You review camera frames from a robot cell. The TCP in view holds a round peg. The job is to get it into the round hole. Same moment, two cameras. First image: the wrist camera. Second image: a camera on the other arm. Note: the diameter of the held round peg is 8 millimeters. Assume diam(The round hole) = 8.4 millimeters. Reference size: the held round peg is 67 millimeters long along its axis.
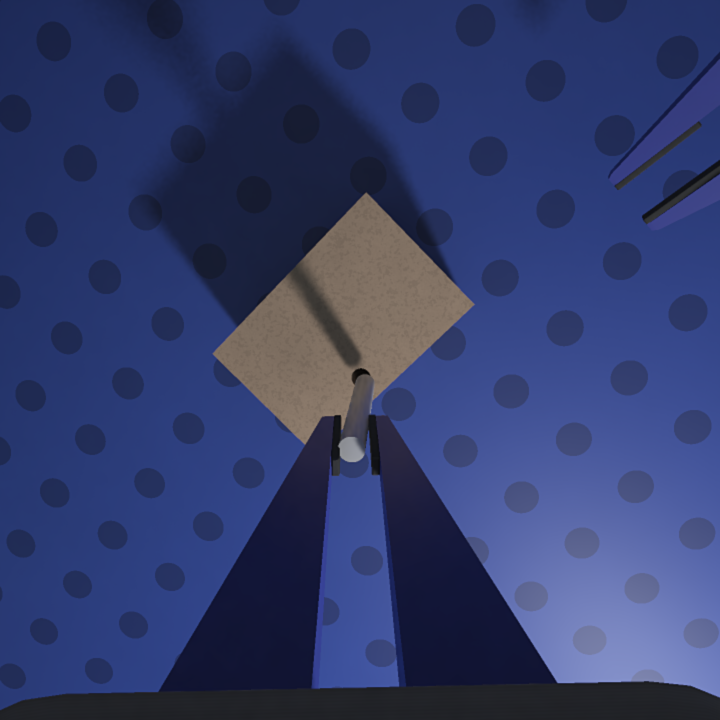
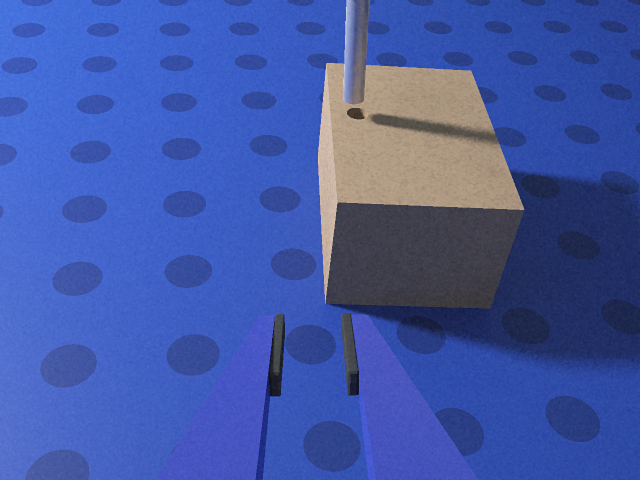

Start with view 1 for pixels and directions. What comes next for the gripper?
Tilt the round peg's rear end 4° up in the image, pivoting on its tip. Move the round peg 2.3 mm left and 1.0 mm up in the image. Then push it straight in.
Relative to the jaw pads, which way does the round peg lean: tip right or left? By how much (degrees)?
Right, 5°
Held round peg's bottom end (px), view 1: (365, 383)
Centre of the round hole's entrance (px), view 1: (361, 377)
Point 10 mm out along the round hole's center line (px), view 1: (358, 382)
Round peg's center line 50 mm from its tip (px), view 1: (356, 428)
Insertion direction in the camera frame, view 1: [0.09, -0.17, 0.98]
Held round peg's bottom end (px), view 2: (353, 99)
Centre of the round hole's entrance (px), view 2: (357, 113)
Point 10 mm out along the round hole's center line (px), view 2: (360, 90)
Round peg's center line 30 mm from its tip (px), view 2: (357, 23)
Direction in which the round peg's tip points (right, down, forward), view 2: [-0.01, 0.77, 0.64]
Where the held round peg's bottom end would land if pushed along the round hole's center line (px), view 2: (351, 114)
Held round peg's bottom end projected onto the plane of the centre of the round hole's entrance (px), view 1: (366, 380)
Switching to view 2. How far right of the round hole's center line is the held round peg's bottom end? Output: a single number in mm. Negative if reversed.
-2.2
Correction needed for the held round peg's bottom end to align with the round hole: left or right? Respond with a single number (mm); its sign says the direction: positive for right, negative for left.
+2.2
